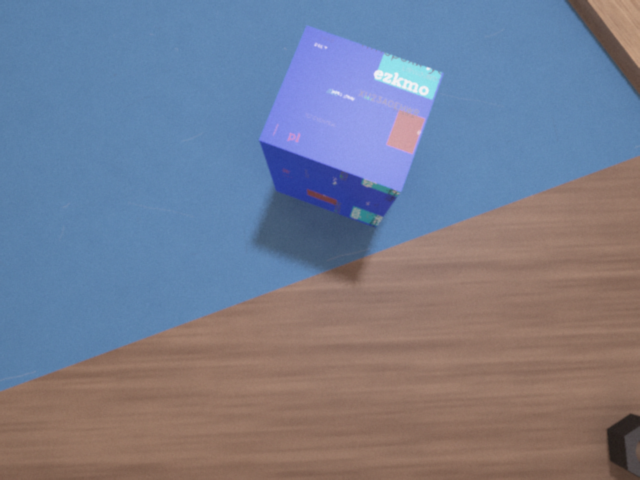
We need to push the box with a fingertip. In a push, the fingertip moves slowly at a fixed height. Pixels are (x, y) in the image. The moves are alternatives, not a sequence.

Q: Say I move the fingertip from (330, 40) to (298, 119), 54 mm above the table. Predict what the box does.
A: It slides, and turns counterclockwise by about 40° (seen from above).

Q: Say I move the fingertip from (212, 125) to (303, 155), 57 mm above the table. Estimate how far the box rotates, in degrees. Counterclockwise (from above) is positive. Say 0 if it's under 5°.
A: 28
